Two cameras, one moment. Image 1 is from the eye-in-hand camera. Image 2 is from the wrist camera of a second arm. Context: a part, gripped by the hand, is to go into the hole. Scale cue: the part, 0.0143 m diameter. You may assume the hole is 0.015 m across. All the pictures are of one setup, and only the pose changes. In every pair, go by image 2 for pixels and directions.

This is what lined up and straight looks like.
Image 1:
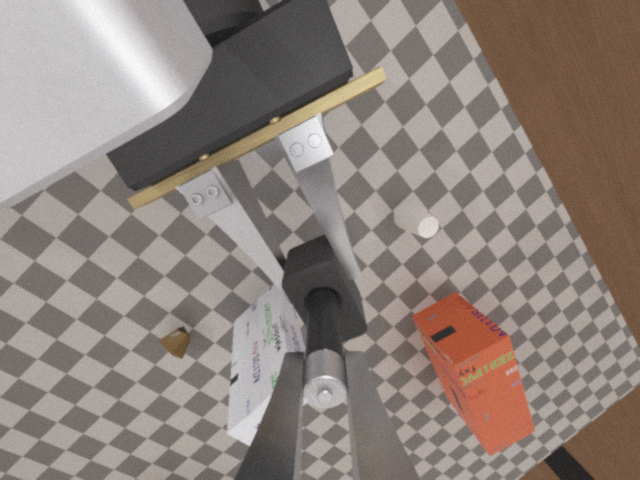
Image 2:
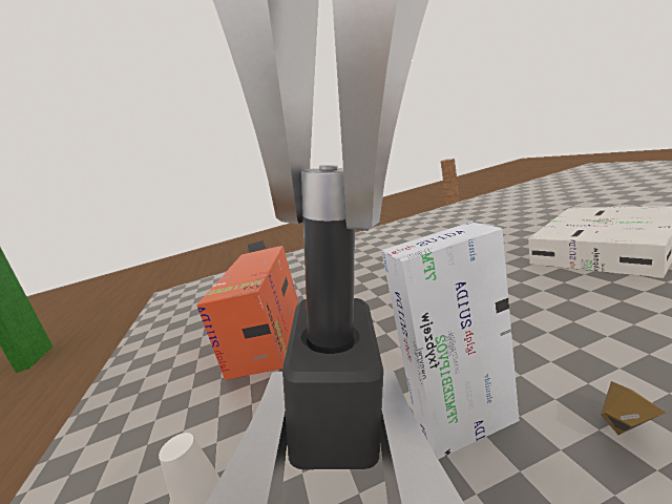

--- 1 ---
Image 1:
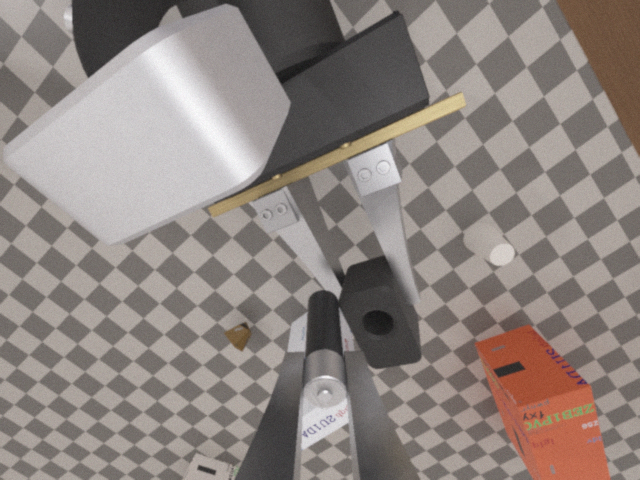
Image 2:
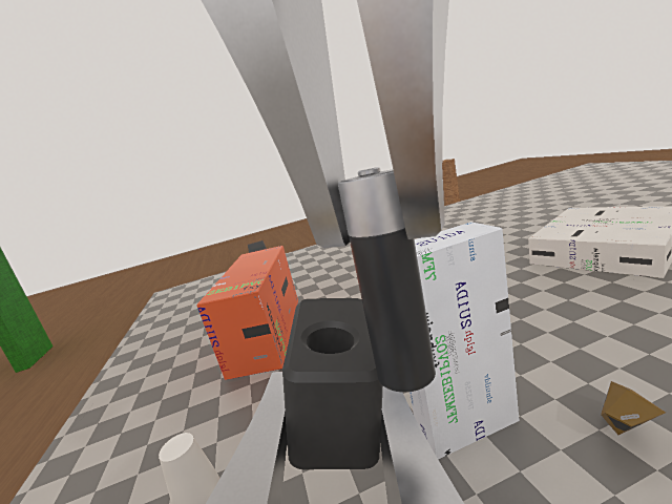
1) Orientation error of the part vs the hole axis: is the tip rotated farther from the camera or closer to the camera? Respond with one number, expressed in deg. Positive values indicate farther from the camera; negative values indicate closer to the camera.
-3.5

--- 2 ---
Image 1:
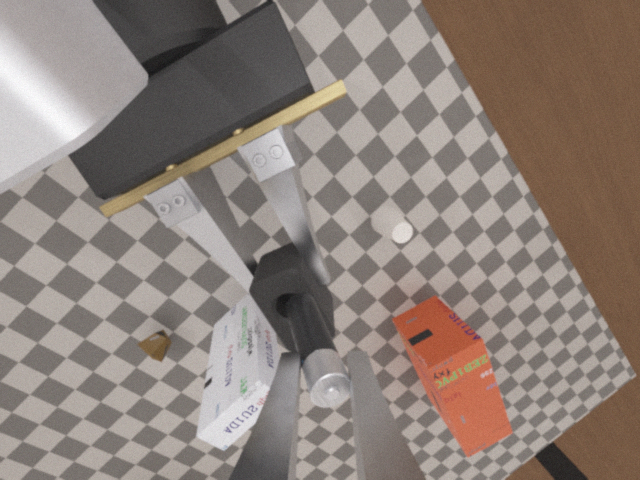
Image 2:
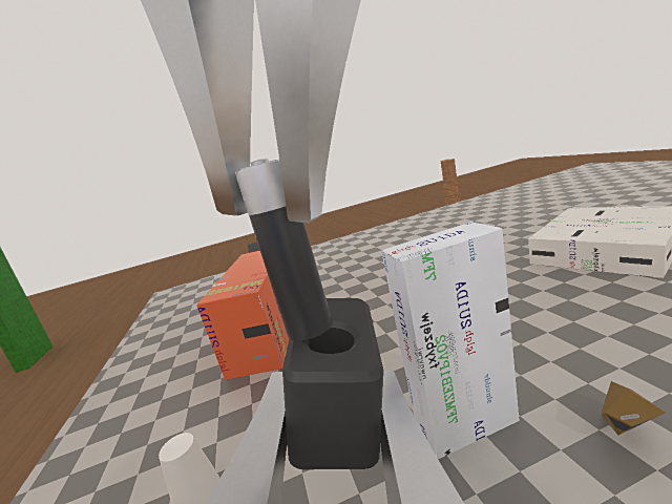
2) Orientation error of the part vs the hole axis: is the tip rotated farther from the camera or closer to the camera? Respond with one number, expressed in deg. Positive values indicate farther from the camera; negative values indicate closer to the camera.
-5.5
